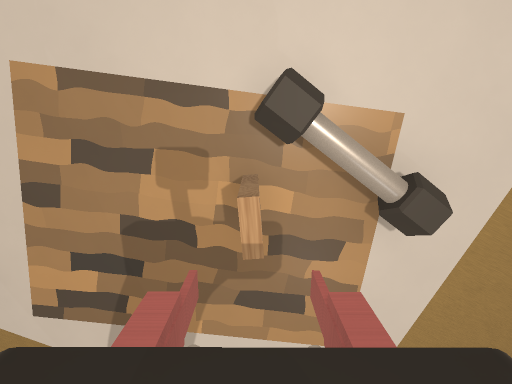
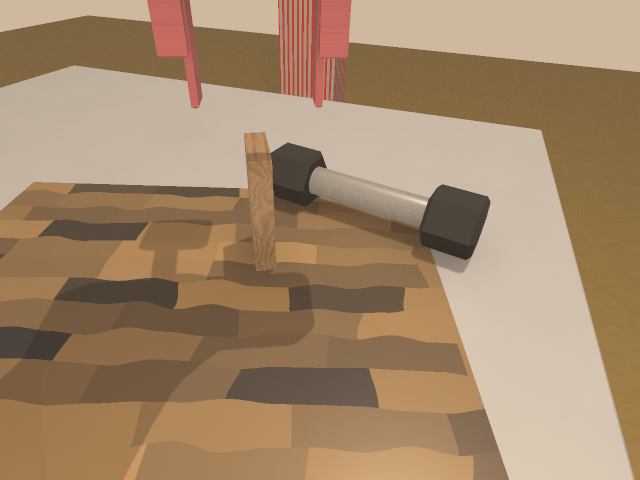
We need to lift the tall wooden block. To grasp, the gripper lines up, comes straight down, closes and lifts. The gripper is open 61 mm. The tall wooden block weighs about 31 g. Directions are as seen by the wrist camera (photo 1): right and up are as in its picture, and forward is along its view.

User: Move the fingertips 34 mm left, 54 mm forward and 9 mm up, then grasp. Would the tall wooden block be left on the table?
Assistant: Yes.

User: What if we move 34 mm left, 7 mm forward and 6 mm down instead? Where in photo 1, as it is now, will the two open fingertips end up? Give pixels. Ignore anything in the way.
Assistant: (142, 288) and (249, 288)

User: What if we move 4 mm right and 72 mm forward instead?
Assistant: (223, 251) and (296, 251)

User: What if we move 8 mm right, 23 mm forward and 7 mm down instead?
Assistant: (218, 281) and (315, 281)

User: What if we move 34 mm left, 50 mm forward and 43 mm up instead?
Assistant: (168, 200) and (250, 201)

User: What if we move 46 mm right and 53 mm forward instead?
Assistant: (276, 257) and (357, 257)

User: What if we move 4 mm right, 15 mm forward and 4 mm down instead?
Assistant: (210, 280) and (311, 280)

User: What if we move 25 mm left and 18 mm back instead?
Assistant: (136, 296) and (265, 296)
